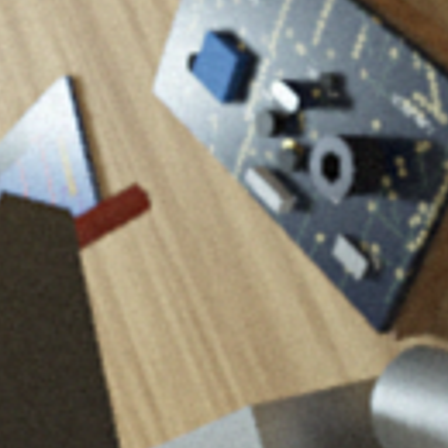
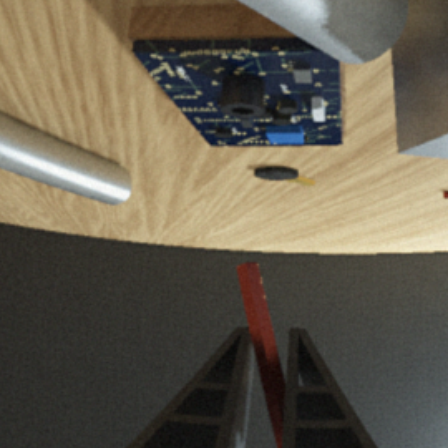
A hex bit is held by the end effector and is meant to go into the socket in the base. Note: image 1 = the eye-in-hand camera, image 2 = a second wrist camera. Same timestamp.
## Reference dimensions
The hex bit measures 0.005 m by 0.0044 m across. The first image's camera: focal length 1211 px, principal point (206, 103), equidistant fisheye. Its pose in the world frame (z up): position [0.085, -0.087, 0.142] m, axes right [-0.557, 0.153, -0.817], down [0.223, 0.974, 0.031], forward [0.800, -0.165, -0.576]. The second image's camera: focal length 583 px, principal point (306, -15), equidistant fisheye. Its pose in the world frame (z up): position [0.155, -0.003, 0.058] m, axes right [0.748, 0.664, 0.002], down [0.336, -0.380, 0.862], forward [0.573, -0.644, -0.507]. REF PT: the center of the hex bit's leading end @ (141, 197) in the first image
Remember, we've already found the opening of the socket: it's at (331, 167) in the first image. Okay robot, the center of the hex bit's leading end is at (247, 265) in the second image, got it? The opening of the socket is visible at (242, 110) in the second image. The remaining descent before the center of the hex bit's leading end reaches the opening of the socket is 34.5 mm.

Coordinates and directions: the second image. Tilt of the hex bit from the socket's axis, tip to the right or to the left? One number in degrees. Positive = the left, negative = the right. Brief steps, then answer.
Tip at (247, 265)
30 mm back along its center line: (278, 404)
If it were straight, that would be at (245, 405)
The difference has a component of 31.8 px to the right
At about 5.22 px/mm, that's 31.8 / 5.22 = 6.1 mm
Its tail end leans asin(6.1 / 30) = 12° that way, so its tip points to the left
=> +12
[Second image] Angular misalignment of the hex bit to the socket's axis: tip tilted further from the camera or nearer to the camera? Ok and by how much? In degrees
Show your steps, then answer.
If it were straight, the hex bit would be seen about 87° from end-on
It's seen about 70° from end-on
Its tail end leans 87 - 70 = 17° nearer to the camera, so its tip points further from the camera
=> Further, 17 deg
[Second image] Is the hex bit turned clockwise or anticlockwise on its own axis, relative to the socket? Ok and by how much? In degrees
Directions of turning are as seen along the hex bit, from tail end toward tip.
Unclear from this view: somewhere between 21 deg clockwise and 9 deg anticlockwise. A closer look or another angle would help.
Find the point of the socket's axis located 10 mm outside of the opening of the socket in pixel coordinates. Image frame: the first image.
(281, 171)
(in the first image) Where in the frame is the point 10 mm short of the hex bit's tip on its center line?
(87, 228)
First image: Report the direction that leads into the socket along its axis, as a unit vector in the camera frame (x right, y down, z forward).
[0.82, -0.03, 0.58]
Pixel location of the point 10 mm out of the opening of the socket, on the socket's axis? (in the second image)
(240, 154)
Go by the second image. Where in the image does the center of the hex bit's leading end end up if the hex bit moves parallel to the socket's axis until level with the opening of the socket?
(251, 110)
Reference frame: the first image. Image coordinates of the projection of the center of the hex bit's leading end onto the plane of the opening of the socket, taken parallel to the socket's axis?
(328, 180)
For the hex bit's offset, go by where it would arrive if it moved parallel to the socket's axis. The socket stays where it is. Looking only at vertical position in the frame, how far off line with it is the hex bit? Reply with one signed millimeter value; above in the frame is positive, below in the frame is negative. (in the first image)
-2.0 mm
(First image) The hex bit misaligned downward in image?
Yes
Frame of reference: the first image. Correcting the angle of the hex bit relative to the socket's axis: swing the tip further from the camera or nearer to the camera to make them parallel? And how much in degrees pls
Nearer, 3 deg
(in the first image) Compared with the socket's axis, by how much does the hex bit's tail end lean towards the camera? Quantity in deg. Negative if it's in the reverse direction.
+3
